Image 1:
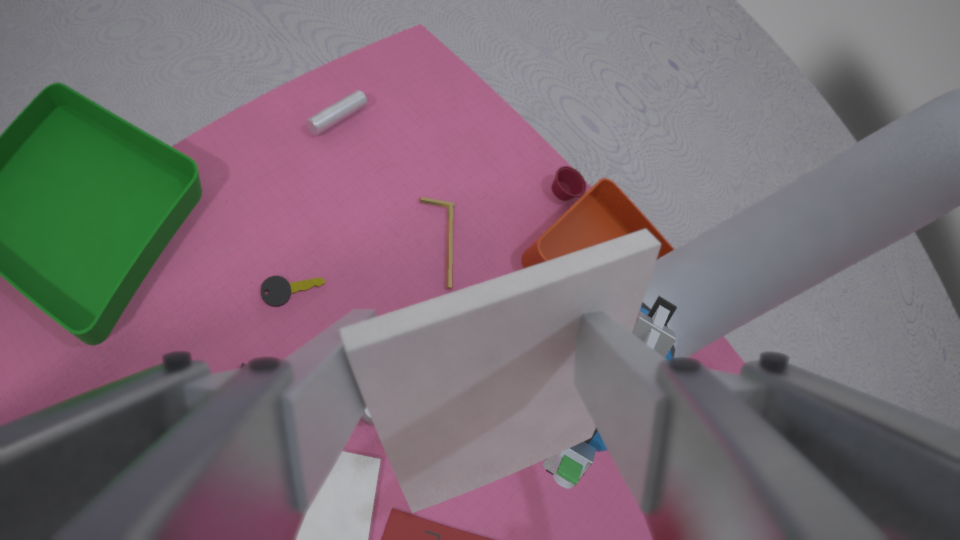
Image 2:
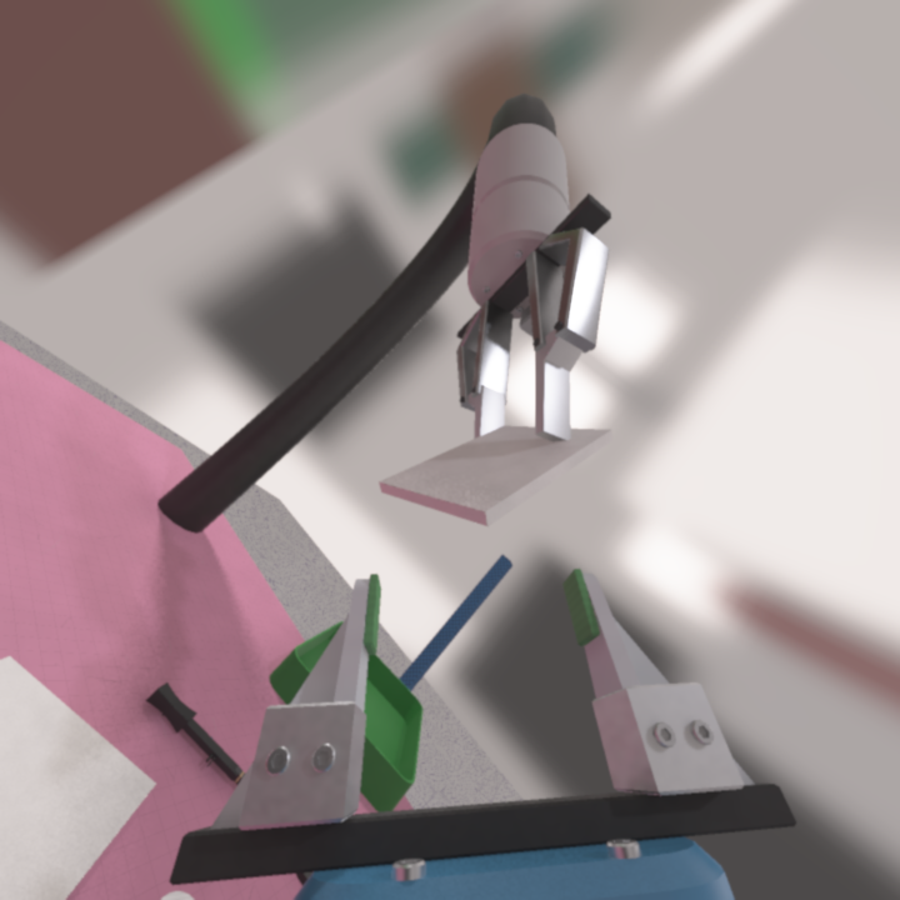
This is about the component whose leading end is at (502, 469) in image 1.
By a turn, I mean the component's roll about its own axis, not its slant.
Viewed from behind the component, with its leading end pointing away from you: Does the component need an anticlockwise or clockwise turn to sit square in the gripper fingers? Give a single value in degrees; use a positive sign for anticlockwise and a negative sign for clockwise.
-24
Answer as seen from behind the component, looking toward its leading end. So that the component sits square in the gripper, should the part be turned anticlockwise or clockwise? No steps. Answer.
Clockwise
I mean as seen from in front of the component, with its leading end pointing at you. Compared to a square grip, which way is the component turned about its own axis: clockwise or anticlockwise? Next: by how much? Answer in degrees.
Clockwise, 24°
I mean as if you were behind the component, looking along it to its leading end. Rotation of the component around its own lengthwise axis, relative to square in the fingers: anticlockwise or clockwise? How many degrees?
Anticlockwise, 24°
